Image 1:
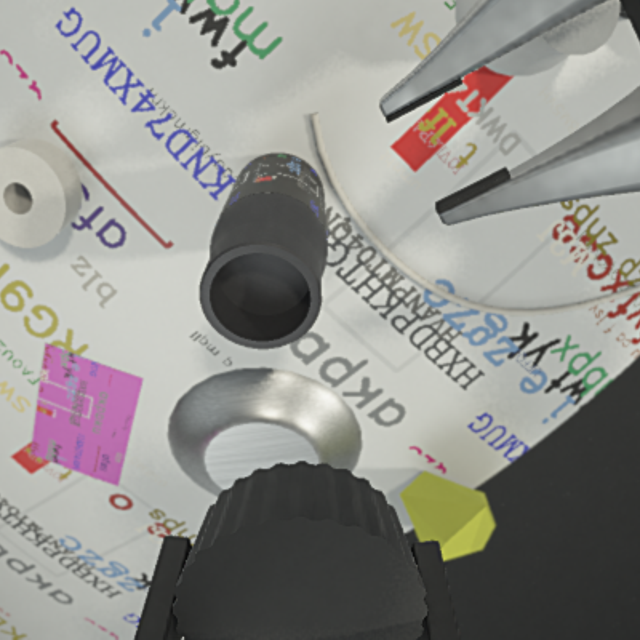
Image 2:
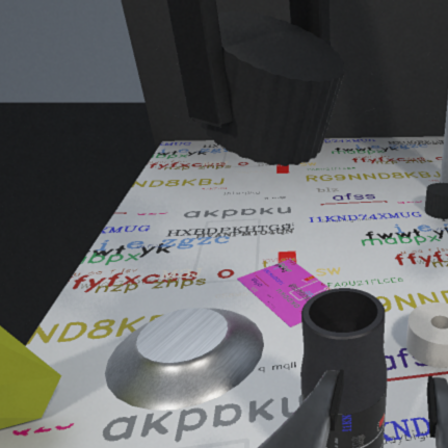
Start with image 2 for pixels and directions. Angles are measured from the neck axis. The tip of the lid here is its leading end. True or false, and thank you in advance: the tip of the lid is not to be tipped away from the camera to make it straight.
True

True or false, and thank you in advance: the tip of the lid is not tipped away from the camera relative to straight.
False

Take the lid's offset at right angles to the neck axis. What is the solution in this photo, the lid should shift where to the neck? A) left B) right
B

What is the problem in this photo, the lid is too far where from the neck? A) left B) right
A

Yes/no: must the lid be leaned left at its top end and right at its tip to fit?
yes

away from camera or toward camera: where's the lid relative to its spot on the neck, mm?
away from camera, 4.8 mm
